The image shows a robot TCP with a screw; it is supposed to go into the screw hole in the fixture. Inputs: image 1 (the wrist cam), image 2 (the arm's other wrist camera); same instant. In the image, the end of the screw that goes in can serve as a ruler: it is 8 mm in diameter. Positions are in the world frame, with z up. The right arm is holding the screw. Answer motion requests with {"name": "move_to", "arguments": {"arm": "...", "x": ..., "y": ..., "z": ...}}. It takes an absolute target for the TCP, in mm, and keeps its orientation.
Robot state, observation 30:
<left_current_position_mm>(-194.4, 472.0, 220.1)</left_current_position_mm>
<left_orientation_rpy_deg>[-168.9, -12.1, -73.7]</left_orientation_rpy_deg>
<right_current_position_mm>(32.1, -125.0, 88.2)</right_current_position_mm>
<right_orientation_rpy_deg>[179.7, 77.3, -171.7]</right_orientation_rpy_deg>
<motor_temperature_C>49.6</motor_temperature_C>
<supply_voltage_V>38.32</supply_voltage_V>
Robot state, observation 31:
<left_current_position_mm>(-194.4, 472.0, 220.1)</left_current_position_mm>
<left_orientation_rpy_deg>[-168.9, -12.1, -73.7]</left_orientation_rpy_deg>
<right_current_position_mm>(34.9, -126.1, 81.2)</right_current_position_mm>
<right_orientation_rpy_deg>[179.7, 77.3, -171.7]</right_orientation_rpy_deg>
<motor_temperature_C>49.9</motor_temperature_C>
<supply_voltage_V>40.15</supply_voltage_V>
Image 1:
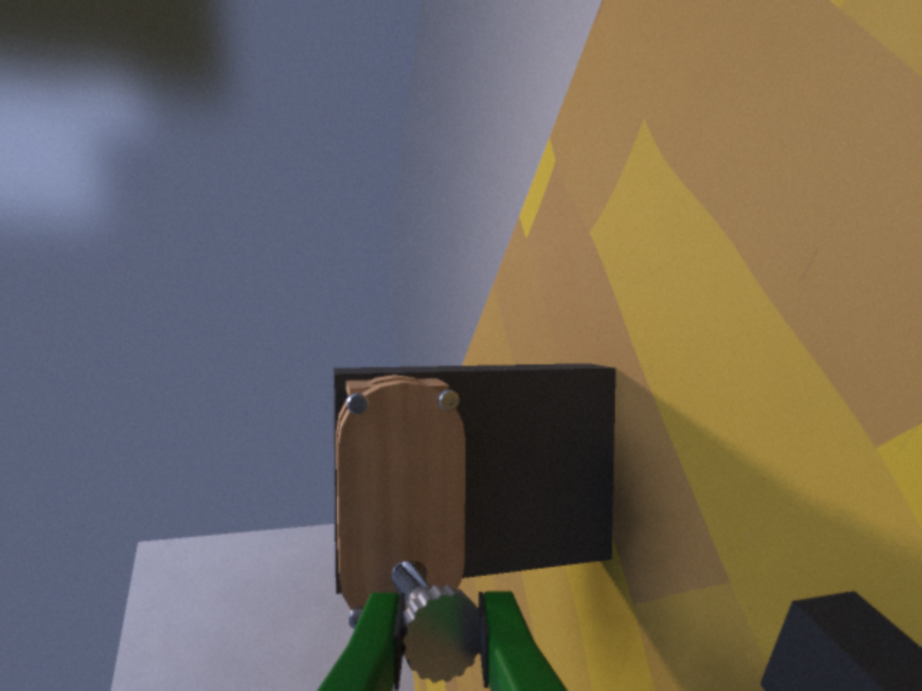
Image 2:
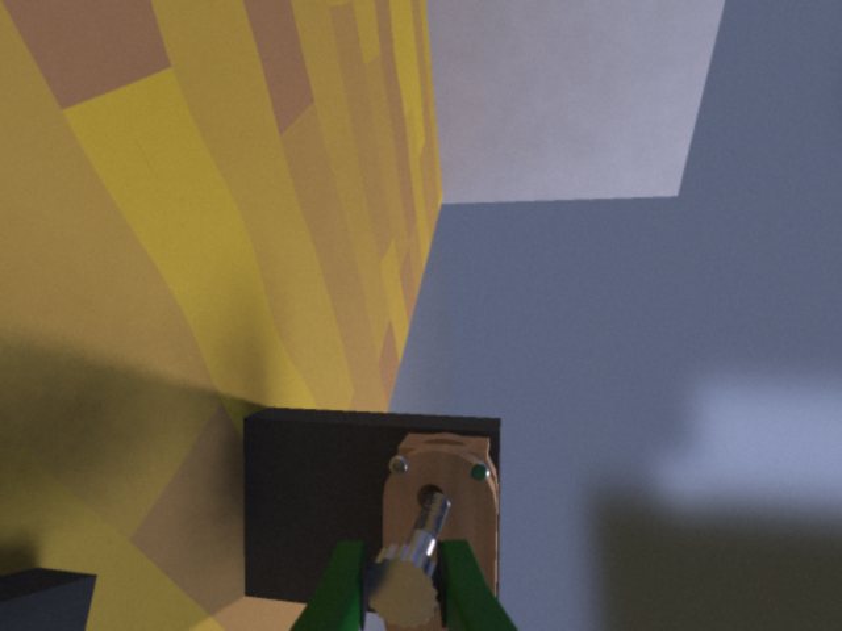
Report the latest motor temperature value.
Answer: 49.9 C
